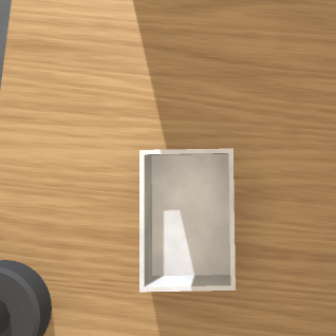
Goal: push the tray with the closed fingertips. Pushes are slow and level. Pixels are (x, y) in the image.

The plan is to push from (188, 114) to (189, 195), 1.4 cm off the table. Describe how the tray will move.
It slides along with almost no turn.

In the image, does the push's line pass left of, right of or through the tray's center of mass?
Through it

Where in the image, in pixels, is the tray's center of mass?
(190, 215)

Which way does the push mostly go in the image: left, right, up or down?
down
